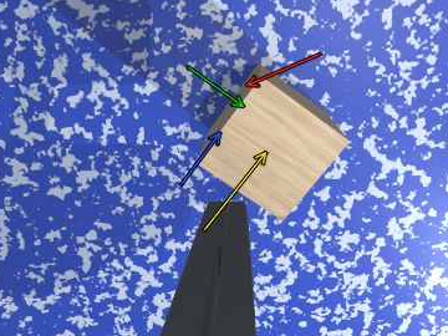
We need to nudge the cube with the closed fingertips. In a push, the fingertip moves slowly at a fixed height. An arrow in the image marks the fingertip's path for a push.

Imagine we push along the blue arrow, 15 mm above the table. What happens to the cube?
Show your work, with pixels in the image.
The push goes from [181, 184] to [219, 133].
In the image, it goes mostly up.
The center of mass is at [269, 134]. Projected to the push's height, it's at [268, 129].
The push's line passes left of the center of mass.
Pushing up, left of the center of mass, turns it clockwise.
Answer: It slides, and turns clockwise by about 20° (seen from above).
